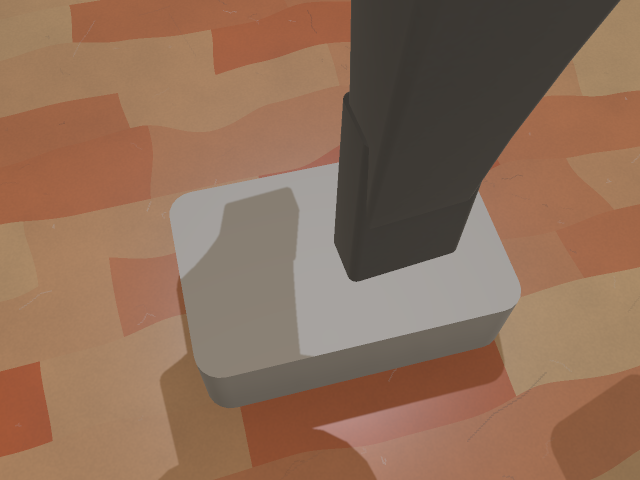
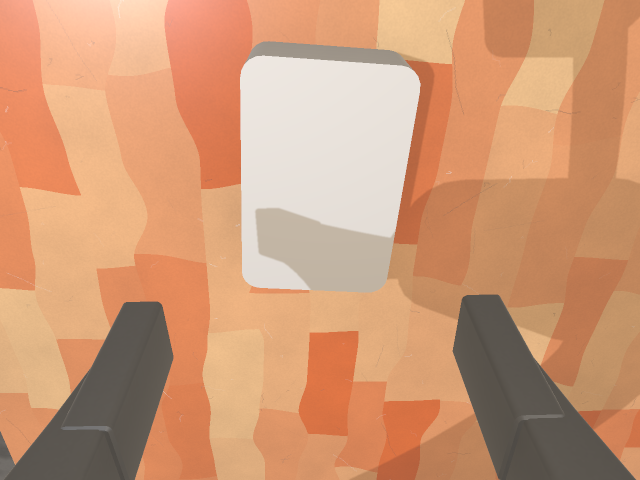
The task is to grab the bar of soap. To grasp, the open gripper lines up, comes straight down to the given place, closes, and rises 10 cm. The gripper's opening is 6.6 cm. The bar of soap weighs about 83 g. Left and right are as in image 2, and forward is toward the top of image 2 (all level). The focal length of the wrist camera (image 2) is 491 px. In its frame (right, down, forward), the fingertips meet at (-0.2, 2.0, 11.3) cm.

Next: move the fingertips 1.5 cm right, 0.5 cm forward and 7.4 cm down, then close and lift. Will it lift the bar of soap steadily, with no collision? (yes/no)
no

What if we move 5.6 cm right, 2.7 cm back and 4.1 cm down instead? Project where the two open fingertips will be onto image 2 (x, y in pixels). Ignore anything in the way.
(383, 306) and (582, 302)
